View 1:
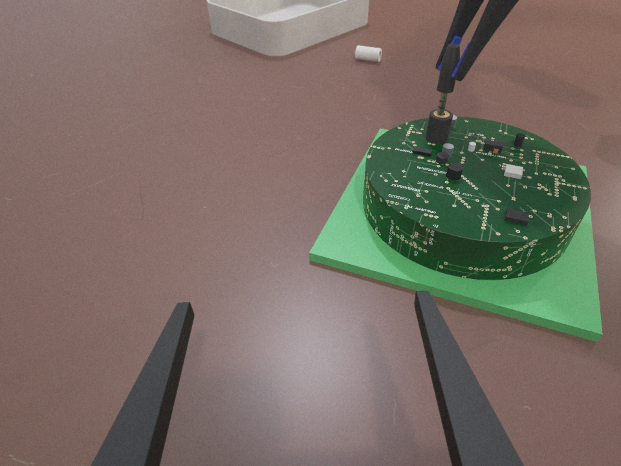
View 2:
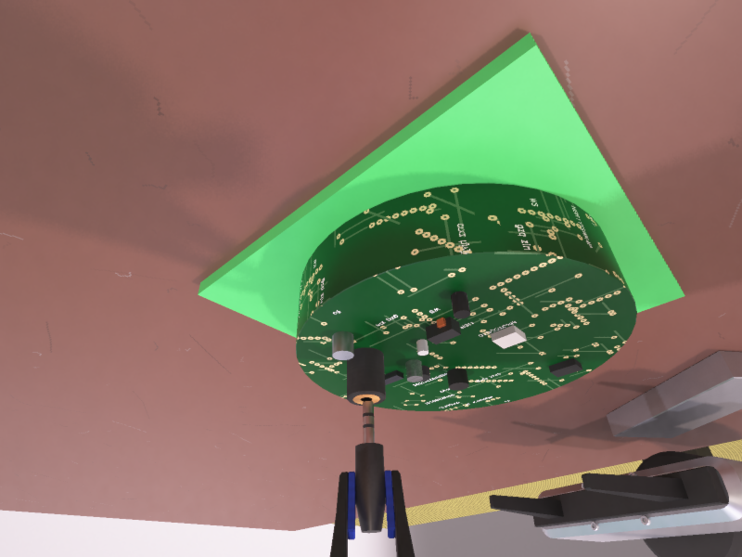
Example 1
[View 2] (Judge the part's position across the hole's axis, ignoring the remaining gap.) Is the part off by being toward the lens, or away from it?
Away from the lens, 1.3 mm.
